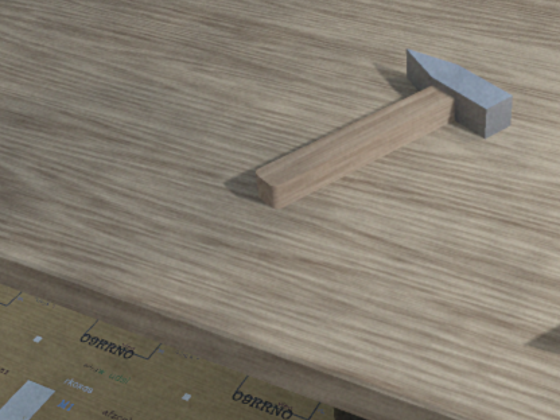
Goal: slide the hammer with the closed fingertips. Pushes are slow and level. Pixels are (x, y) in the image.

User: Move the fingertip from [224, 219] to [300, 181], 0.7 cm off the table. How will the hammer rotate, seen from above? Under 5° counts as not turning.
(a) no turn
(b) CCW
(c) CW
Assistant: a
